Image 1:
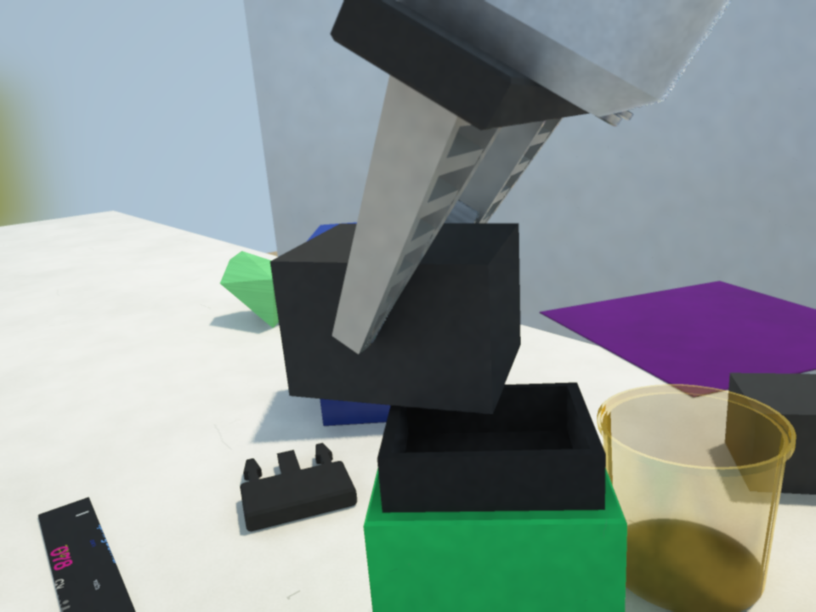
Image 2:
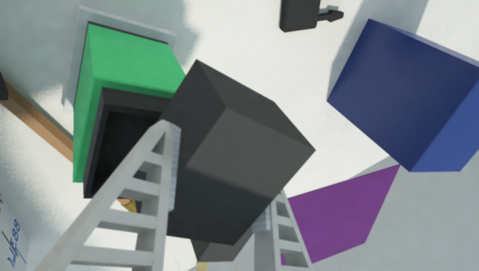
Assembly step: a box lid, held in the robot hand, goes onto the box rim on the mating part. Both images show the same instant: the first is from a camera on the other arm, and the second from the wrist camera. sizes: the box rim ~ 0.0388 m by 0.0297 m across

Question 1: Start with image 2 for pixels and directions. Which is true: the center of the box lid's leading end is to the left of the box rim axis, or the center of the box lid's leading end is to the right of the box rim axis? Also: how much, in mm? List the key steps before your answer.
Leading end at (203, 131), box rim at (139, 158)
Gap along the axis ≈ 2.6 mm
Pushed straight on, it lands at (201, 127)
Its miss has a component of 69.4 px to the right
Scale that way ≈ 2.91 px/mm
Offset = 69.4 / 2.91 = 23.8 mm
So: 23.8 mm right

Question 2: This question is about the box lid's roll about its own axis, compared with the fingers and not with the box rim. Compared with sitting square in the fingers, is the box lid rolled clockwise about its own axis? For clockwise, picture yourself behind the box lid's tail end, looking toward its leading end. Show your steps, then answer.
Across its leading end, its midline runs from (173, 175) to (238, 81)
Square in the fingers, that would run from (170, 174) to (240, 82)
So it's rolled about 3° anticlockwise
So: no

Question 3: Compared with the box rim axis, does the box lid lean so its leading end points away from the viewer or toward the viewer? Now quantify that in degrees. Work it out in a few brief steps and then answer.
If it were straight, the box lid would be seen about 39° from end-on
It's seen about 38° from end-on
Its tail end leans 39 - 38 = 1° toward the viewer, so its leading end points away from the viewer
So: 1° away

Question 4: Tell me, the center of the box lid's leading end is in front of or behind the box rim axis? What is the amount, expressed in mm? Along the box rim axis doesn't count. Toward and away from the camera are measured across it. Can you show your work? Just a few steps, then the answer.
Image 2: leading end at (203, 131), box rim at (139, 158)
Image 1: leading end at (411, 370), box rim at (486, 416)
Let g be the gap along the axis, d the offset away from image 2's camera, and s the offset to the right in image 2
s ≈ 23.8 mm
In image 2 it looks -4.1 mm out along the axis: 0.64 g + 0.76 d - 0.12 s = -4.1
In image 1 it looks -16.0 mm across the axis (right is positive): 0.84 d - 0.54 s = -16.0
Solving: g = 2.5 mm, d = -3.7 mm
So: 3.7 mm in front

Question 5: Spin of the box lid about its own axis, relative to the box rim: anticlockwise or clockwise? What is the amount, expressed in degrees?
13° clockwise

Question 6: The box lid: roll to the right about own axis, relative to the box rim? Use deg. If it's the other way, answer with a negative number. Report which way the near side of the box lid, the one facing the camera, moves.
13

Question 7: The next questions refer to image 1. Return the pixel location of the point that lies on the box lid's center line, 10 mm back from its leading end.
(408, 327)

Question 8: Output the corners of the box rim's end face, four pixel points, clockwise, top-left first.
(394, 387), (577, 381), (606, 453), (376, 458)

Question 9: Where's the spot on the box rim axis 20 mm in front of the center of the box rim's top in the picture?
(482, 317)

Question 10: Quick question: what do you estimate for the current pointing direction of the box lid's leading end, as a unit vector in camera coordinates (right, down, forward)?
[0.07, 0.94, 0.32]

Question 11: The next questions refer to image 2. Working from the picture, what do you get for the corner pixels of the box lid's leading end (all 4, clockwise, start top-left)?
(195, 58), (273, 101), (209, 185), (130, 163)

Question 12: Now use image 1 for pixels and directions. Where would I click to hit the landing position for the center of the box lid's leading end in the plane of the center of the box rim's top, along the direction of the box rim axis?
(412, 381)

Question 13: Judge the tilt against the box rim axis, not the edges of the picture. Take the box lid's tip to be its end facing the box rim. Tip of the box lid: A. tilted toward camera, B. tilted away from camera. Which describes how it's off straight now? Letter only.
B

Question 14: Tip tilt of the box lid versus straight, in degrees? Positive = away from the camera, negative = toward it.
+2°

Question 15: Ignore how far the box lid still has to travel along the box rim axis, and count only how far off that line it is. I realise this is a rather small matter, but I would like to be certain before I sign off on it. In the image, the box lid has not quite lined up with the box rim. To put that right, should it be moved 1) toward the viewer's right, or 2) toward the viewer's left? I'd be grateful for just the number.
1

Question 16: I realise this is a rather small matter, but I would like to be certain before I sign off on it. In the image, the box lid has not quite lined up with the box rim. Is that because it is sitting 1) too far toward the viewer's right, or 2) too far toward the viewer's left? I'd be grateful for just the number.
2
